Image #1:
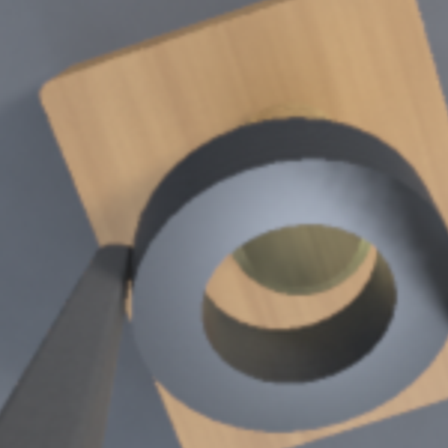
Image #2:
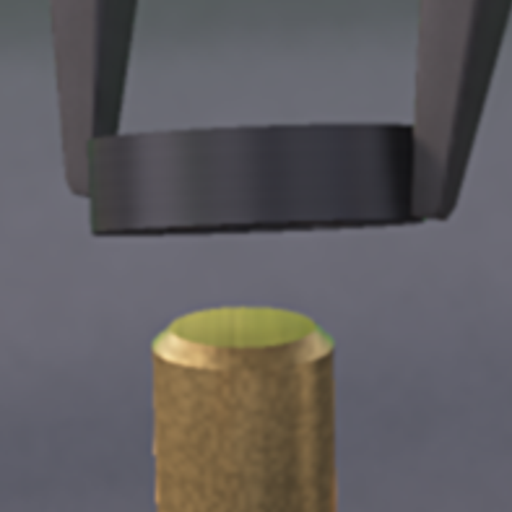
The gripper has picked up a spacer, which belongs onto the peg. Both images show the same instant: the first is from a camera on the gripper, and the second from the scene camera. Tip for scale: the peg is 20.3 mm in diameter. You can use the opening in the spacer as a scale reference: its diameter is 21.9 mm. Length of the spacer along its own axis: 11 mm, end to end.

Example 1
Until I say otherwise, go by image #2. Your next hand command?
Tilt the spacer's rear end 16° to the near side, pivoting on its leading end. Shift the spacer 1.9 mm left and 0.9 mm to the far side. Then guide it straight on.
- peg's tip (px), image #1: [300, 229]
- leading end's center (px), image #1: [287, 255]
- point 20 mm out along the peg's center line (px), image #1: [308, 282]
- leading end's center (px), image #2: [257, 229]
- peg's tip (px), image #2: [242, 327]
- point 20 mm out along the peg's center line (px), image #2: [238, 154]
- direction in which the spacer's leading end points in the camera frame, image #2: [0.03, 1.00, -0.04]
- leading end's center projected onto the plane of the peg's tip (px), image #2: [259, 329]
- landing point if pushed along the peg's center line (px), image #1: [285, 227]
